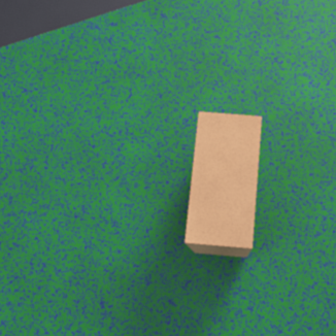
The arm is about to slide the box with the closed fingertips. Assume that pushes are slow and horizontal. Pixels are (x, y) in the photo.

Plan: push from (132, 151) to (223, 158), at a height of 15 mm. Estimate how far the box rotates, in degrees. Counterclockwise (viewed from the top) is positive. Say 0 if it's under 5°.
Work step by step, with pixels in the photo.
In the photo, it goes mostly right.
The center of mass is at (225, 191). Projected to the push's height, it's at (225, 196).
The push's line passes above the center of mass.
Pushing right, above the center of mass, turns it clockwise.
Answer: -32
